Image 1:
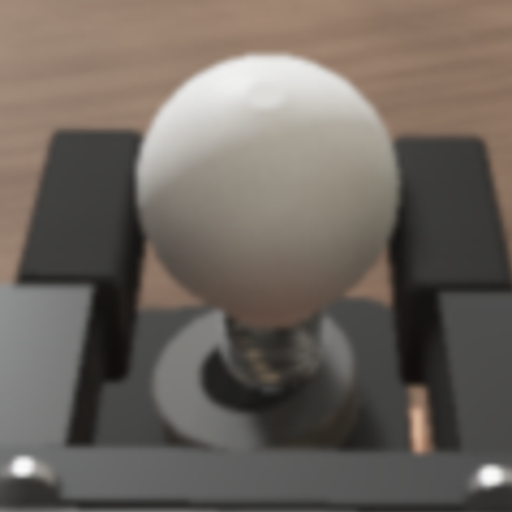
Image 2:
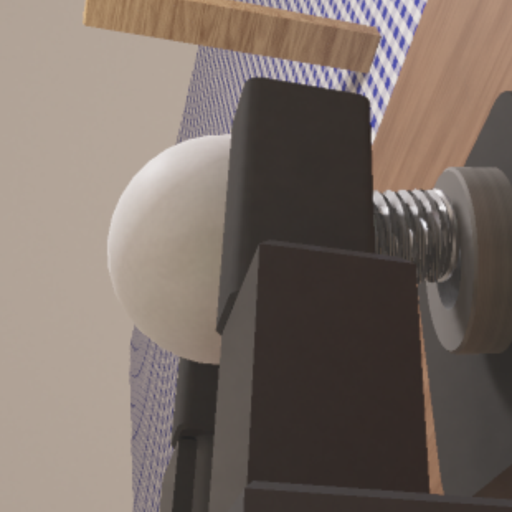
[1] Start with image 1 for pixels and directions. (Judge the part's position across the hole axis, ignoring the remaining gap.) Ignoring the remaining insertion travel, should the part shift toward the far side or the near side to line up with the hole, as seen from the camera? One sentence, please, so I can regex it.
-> It should shift toward the near side.
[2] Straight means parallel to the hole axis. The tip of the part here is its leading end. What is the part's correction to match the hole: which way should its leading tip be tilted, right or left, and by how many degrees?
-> Right, 4.9 degrees
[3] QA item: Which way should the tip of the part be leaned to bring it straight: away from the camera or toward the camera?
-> The tip should be leaned 8.0° toward the camera.
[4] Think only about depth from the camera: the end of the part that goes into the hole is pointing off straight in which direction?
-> Away from the camera
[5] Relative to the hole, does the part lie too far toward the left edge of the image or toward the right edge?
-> It lies too far toward the right edge.
